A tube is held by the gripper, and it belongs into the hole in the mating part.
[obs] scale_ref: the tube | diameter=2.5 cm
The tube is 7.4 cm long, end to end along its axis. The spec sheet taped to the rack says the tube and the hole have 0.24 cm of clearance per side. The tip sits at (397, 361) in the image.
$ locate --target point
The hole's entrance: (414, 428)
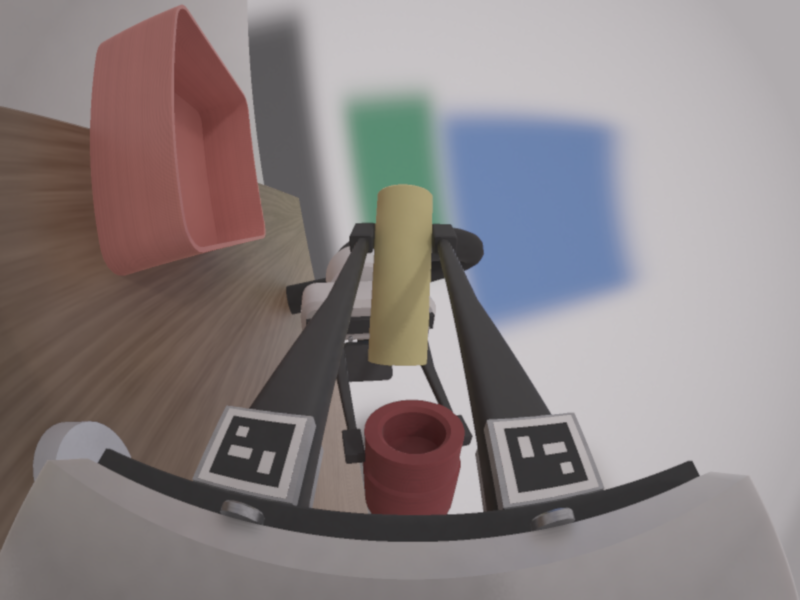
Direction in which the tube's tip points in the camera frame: [-0.05, 1.00, -0.08]
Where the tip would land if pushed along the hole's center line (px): (395, 418)
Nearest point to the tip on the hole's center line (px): (418, 370)

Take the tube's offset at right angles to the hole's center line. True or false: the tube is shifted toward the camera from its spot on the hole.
False

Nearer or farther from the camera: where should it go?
nearer

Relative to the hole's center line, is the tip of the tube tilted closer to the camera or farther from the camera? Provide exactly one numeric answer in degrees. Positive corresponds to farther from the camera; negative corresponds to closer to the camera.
-22

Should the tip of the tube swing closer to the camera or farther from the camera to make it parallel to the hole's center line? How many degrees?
Farther, 22°
